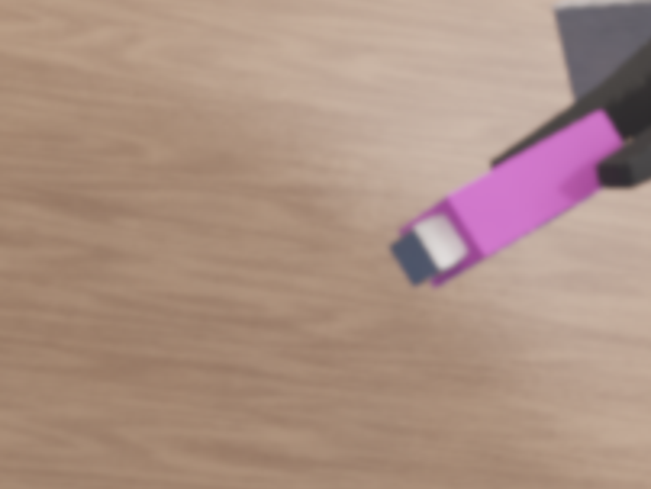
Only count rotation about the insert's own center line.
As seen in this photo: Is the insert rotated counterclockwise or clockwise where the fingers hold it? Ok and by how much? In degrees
counterclockwise, 25.9°

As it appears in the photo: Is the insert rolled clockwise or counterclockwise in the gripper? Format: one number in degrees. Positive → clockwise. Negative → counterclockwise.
-25.9

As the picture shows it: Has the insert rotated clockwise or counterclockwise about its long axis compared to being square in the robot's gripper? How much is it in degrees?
counterclockwise, 25.9°
